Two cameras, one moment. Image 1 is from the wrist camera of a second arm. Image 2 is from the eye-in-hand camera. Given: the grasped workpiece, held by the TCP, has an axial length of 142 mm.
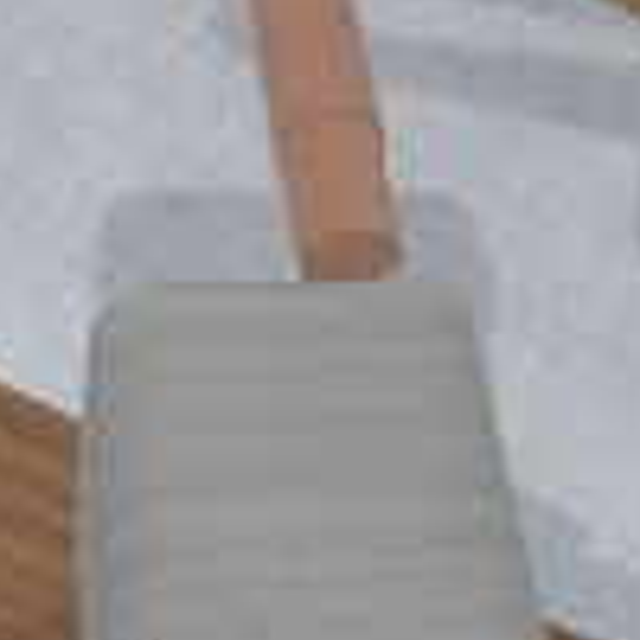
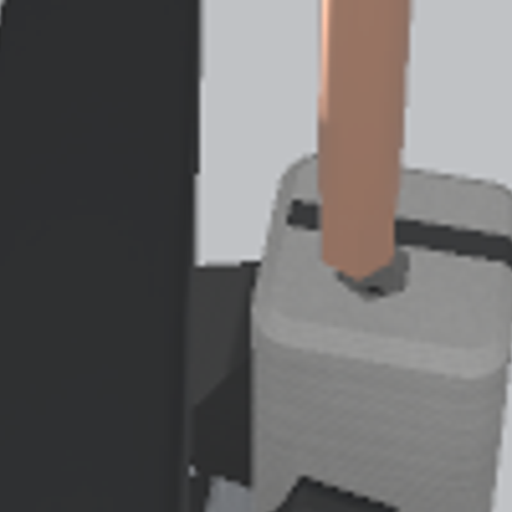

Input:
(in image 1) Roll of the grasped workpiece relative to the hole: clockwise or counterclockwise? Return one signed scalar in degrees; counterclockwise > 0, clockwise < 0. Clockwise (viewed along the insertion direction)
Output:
11
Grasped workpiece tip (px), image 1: [351, 260]
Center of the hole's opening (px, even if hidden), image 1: [301, 380]
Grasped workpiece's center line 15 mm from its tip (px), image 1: [320, 98]
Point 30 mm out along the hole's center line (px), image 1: [250, 50]
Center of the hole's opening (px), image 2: [373, 266]
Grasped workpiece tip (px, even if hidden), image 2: [356, 247]
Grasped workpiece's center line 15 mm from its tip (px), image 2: [360, 147]
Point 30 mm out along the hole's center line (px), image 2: [383, 67]
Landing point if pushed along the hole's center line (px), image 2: [353, 300]
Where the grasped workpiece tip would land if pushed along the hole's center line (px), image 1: [370, 365]
